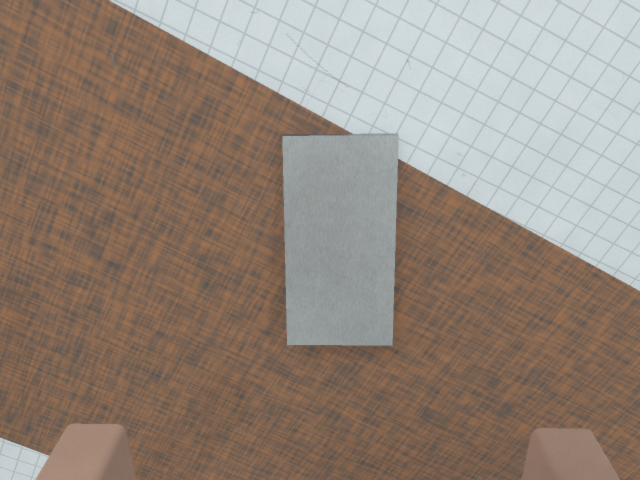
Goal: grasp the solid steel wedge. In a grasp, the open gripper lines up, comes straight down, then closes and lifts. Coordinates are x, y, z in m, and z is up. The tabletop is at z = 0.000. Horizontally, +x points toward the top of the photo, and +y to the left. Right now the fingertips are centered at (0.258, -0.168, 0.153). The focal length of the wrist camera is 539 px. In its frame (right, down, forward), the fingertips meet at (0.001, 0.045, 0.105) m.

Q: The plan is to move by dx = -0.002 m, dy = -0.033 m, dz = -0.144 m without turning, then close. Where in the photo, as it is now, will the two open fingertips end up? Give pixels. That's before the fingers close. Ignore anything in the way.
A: (317, 207) and (489, 208)

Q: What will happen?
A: A finger hits the solid steel wedge on the way in.

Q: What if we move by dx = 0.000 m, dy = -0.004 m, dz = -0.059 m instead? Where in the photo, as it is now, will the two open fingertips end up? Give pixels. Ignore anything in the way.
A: (215, 307) and (471, 308)

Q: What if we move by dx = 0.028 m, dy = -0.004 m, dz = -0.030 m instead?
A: (176, 269) and (513, 270)

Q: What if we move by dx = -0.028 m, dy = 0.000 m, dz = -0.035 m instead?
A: (191, 440) and (464, 443)
